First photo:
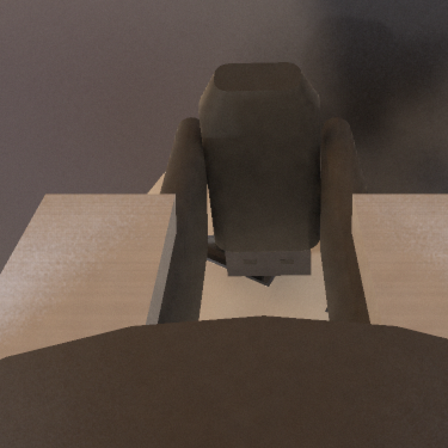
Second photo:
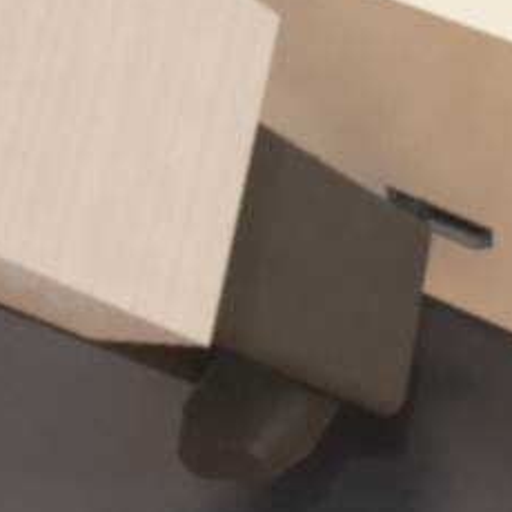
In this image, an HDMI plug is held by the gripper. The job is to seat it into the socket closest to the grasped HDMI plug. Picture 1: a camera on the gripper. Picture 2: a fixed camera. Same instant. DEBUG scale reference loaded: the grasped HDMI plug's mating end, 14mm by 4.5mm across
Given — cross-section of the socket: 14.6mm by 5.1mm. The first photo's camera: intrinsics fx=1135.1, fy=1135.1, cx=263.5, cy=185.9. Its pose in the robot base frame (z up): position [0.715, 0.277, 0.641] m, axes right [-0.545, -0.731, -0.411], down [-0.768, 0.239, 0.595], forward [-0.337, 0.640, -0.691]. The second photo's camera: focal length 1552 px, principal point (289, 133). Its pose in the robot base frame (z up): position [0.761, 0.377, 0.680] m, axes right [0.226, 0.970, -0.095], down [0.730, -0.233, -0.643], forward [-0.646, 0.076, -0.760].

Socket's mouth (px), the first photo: (234, 257)
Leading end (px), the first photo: (269, 265)
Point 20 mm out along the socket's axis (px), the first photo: (248, 174)
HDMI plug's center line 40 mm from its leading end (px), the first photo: (259, 104)
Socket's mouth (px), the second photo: (439, 220)
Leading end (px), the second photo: (385, 212)
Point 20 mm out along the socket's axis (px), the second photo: (363, 334)
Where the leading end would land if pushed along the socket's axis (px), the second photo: (395, 198)
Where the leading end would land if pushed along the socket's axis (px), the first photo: (267, 275)

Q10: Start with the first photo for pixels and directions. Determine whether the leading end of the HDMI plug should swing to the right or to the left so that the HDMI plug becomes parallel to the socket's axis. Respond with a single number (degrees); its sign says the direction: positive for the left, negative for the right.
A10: 9

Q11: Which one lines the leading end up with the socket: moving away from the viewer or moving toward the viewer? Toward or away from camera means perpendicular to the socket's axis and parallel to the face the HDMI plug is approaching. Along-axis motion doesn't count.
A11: Away

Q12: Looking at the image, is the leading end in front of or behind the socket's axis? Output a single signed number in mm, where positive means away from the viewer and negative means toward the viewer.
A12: -3

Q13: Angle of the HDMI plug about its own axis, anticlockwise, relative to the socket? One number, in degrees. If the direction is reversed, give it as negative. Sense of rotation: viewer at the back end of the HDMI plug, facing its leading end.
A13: 24

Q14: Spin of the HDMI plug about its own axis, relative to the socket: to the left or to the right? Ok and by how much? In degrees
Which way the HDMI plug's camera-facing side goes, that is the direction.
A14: Right, 24°

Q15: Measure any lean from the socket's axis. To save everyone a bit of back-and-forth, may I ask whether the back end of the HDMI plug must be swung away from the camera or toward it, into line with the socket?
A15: Away

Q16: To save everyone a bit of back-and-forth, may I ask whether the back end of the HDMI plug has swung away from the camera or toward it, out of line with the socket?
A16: Toward
